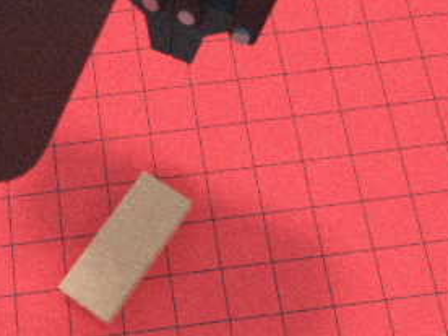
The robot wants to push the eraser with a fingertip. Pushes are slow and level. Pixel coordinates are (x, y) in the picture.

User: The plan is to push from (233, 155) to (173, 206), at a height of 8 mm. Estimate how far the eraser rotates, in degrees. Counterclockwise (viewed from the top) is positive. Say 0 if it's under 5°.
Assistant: 0
